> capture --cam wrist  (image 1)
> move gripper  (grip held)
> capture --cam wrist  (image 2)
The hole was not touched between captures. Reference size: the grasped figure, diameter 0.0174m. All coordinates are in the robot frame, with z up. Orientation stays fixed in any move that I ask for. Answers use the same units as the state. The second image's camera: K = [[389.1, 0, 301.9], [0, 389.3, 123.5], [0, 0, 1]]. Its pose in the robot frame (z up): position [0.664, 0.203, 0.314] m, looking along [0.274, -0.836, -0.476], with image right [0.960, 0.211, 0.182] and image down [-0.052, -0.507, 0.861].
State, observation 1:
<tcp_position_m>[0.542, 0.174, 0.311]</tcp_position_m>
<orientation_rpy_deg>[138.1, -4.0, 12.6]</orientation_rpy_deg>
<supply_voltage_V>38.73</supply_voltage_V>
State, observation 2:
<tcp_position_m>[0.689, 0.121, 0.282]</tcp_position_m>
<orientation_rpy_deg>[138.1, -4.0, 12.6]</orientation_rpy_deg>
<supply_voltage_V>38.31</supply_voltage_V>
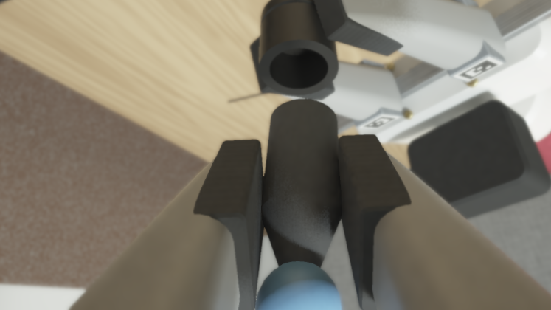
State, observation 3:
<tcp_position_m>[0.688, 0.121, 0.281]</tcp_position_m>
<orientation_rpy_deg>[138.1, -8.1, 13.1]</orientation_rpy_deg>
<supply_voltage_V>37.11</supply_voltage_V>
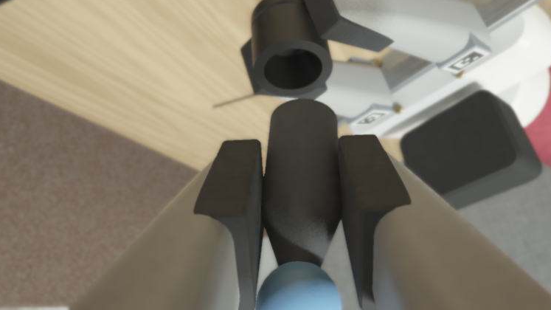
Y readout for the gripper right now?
0.121
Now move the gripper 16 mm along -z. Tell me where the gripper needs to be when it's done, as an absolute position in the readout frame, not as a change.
[0.688, 0.121, 0.265]
